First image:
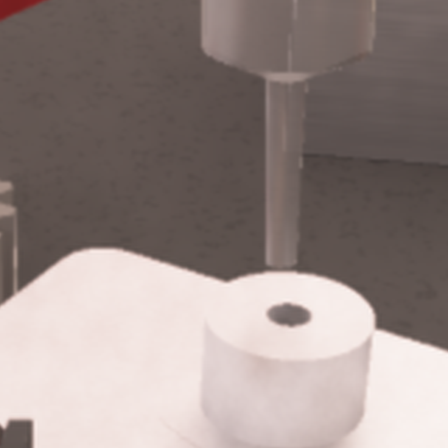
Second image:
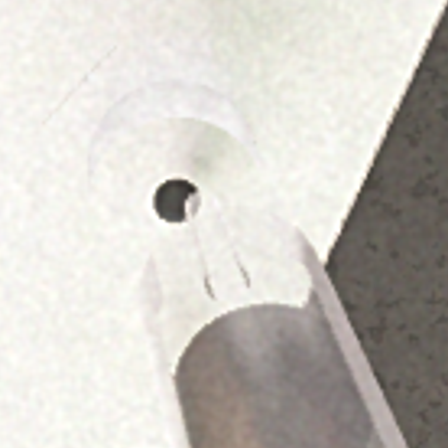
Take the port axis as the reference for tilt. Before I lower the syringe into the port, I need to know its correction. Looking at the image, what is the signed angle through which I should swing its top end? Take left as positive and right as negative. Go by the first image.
-2°
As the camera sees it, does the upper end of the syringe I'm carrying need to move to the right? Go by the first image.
Yes
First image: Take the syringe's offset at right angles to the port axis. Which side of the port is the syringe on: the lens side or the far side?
the far side
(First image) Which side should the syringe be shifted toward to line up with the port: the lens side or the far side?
the lens side
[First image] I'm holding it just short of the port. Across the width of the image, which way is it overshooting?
To the left.
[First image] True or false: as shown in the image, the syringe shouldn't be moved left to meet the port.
True
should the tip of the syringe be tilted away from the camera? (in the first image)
yes
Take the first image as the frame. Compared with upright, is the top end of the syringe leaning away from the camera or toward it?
away
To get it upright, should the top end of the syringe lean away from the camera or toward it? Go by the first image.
toward
